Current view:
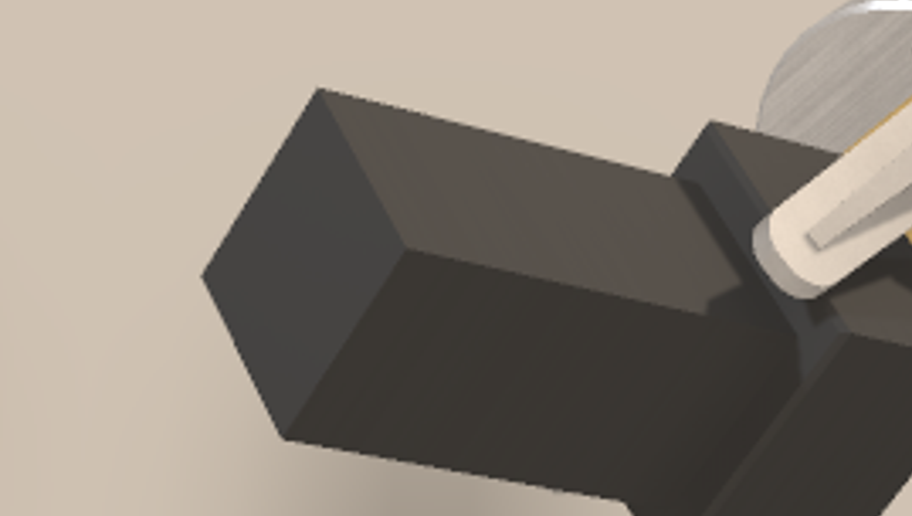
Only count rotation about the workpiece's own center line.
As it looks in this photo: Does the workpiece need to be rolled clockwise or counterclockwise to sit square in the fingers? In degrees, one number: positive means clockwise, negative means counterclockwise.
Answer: 17

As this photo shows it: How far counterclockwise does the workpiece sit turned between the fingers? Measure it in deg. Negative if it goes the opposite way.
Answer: 17

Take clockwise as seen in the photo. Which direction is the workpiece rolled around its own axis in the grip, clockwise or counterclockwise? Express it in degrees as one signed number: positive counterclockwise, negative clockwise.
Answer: 17
